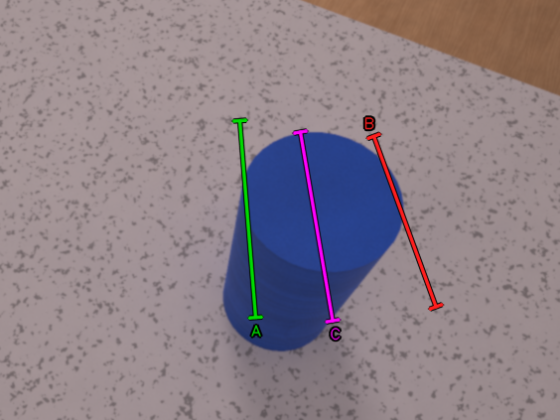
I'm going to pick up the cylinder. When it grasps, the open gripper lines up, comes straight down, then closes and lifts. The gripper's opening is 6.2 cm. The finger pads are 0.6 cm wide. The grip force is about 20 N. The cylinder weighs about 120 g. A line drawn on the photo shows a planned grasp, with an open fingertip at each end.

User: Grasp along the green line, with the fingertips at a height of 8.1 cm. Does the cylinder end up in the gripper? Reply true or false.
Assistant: false
